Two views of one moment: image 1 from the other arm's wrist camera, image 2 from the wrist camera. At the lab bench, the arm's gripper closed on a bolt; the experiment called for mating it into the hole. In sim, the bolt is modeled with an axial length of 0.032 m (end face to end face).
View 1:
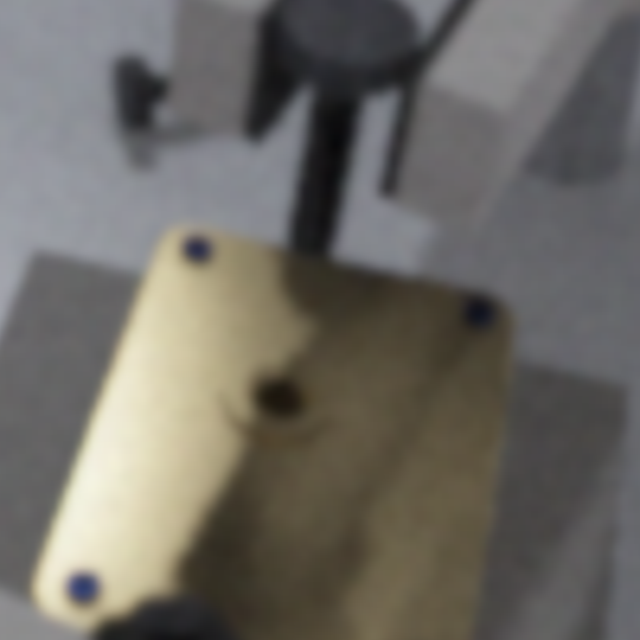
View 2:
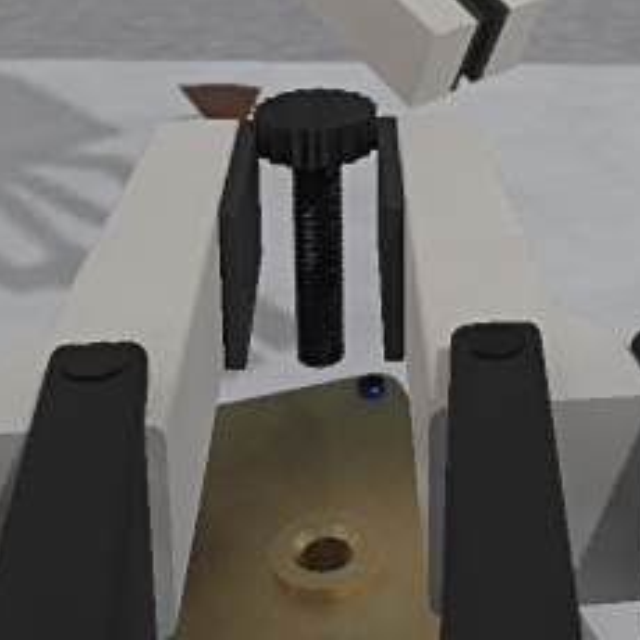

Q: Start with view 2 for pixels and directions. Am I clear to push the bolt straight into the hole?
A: Yes. It's lined up and straight, so guide it straight in.
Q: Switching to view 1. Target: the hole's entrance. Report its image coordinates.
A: [280, 391]
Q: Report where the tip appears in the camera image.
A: [311, 242]
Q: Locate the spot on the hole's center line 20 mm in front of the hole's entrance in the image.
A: [303, 283]
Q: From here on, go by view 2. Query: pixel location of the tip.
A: [320, 356]
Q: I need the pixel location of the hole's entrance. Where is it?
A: [325, 547]
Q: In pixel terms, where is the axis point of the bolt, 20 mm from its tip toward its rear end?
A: [317, 204]
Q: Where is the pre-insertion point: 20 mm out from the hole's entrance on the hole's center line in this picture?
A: [321, 407]
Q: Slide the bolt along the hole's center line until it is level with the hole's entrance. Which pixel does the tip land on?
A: [326, 546]
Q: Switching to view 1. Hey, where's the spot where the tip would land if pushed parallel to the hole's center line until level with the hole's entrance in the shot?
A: [279, 392]
